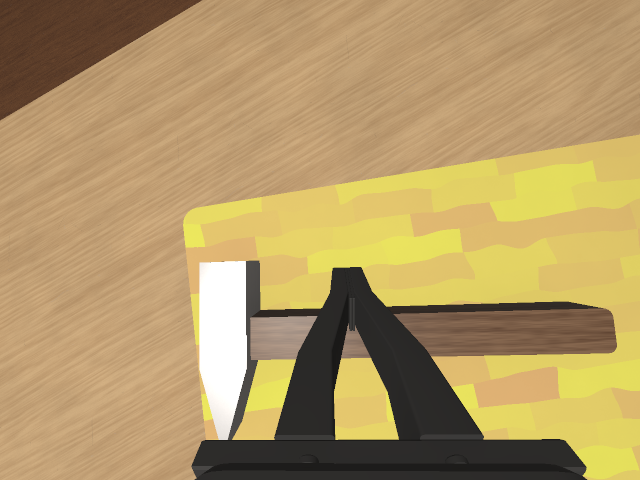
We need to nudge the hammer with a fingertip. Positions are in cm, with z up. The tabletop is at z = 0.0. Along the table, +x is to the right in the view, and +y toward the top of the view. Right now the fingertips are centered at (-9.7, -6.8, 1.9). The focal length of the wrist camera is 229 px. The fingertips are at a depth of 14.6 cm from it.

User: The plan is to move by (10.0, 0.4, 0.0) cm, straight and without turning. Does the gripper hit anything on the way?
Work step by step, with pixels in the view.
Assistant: Path of the gripper's tip: (347, 281) to (509, 275)
Height above the table: 1.9 cm to 1.9 cm
Nothing is in the way.
Answer: No.
